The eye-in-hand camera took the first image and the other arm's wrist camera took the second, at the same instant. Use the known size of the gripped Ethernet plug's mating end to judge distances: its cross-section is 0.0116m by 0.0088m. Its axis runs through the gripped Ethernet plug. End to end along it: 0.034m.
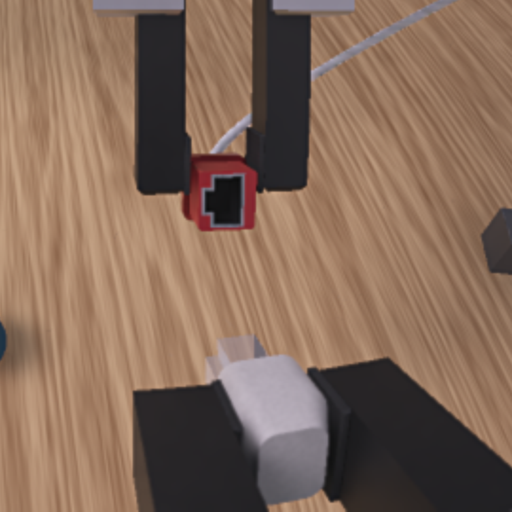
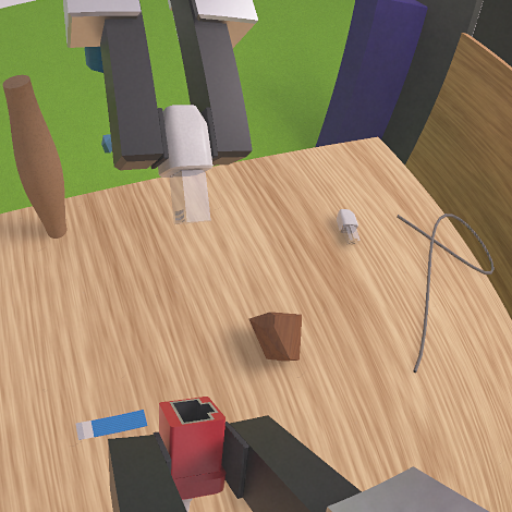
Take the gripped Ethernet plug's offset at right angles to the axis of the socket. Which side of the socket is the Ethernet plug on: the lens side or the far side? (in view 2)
the far side

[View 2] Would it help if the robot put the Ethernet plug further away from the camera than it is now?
No

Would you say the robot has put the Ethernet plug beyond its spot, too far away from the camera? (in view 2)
Yes

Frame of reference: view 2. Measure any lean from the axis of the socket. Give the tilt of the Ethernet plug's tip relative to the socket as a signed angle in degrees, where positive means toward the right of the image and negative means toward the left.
+2°

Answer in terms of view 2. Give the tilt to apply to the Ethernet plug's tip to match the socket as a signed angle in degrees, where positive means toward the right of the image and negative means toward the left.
-2°

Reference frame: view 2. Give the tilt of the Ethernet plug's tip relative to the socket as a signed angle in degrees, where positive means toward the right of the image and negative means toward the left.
+2°
